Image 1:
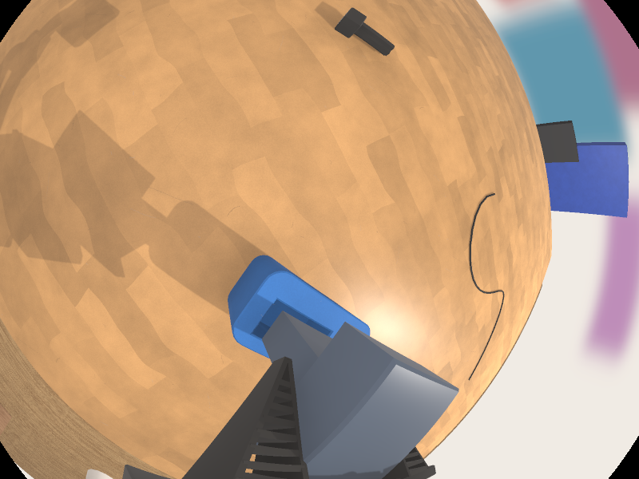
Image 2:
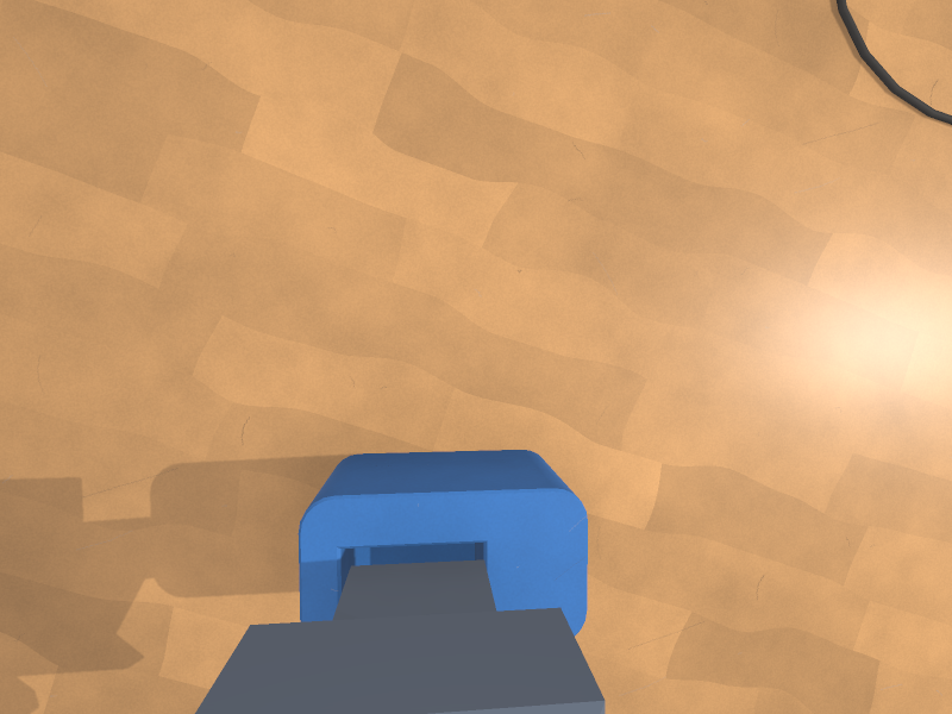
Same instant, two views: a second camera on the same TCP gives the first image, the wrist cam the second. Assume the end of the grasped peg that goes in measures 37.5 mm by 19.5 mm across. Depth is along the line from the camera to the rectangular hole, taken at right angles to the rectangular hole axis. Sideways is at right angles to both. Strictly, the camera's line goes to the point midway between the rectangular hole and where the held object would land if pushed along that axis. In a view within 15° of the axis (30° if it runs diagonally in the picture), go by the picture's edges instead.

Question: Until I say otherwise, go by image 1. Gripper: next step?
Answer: Shift the grasped peg 1.6 mm toward the camera. Then push it straight in.
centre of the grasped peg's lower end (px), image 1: (299, 339)
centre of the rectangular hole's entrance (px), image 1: (294, 333)
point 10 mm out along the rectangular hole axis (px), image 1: (300, 342)
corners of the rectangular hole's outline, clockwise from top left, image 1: (277, 299), (331, 331), (309, 361), (252, 334)
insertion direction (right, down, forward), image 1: [-0.40, -0.11, 0.91]
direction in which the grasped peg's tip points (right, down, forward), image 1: [-0.40, -0.11, 0.91]
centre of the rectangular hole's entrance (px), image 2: (413, 586)
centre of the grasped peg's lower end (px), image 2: (418, 596)
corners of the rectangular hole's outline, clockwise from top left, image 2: (340, 550), (484, 543), (484, 621), (341, 630)
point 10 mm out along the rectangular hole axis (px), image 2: (412, 605)
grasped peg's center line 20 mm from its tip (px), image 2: (416, 640)
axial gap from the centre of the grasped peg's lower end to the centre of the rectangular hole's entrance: 5.0 mm
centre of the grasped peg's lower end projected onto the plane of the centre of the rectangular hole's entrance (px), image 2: (419, 587)
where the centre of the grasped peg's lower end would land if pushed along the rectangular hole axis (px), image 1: (296, 335)
